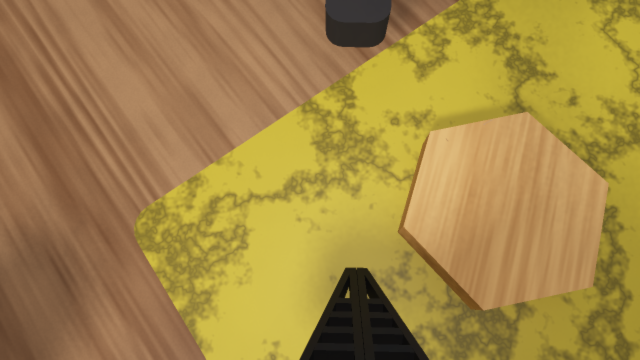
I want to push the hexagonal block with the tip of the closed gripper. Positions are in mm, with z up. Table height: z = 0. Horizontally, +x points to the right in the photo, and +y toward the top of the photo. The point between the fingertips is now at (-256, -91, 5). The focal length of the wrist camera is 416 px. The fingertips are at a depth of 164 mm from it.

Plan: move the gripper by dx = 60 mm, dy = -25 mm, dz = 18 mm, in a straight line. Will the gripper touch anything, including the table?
No.

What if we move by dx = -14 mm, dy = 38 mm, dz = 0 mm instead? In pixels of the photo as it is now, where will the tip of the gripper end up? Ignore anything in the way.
(319, 181)

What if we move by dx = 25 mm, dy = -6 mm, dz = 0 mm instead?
(421, 288)
